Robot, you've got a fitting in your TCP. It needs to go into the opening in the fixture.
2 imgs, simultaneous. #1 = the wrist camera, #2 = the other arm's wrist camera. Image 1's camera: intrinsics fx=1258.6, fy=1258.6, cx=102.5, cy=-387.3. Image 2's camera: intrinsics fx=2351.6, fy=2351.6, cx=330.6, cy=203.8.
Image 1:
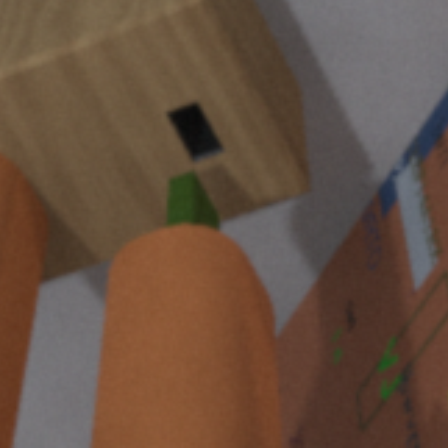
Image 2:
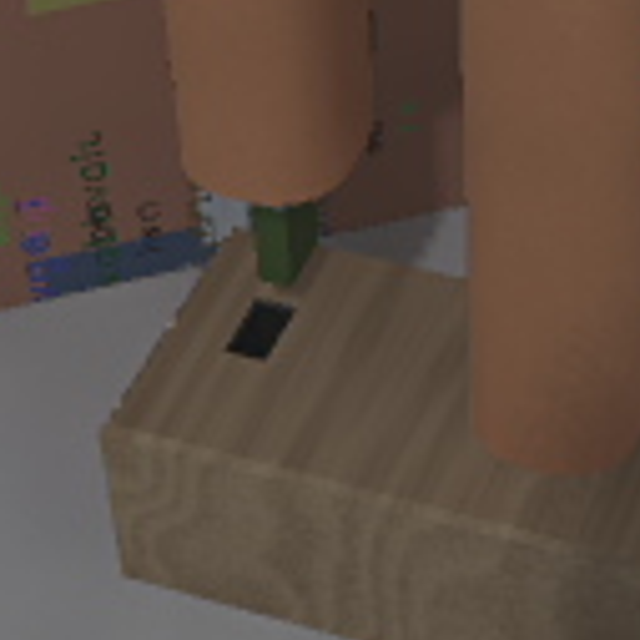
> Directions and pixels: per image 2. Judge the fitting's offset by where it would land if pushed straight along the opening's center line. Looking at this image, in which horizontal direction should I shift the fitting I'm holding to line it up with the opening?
To the left.
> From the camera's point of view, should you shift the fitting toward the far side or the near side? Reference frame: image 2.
The near side
